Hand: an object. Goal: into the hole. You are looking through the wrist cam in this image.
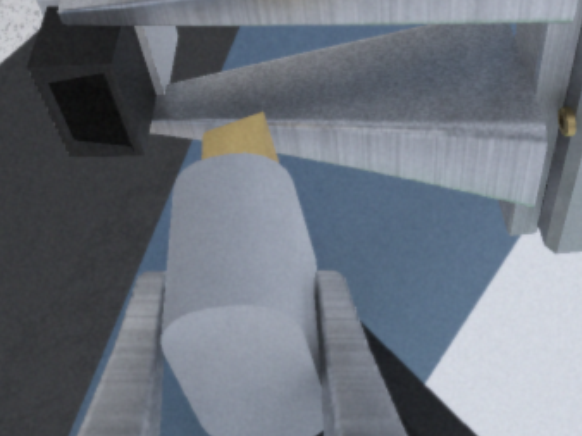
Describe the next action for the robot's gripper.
Swing the object's tail end 3° left and 10° to the far side, pivoting on its tip. Turn it 6° clockwise, as seen from its tail end. Shift the object 24.5 mm left and 11.7 mm to the far side. Then push it straight in.
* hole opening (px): (88, 115)
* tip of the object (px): (246, 160)
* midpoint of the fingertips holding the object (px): (241, 279)
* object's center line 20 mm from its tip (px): (248, 278)
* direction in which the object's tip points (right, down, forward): [0.01, -0.61, 0.79]
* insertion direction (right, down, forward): [0.09, -0.73, 0.68]
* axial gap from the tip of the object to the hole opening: 11.9 mm
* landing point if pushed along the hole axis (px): (252, 96)
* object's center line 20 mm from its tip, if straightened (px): (235, 291)
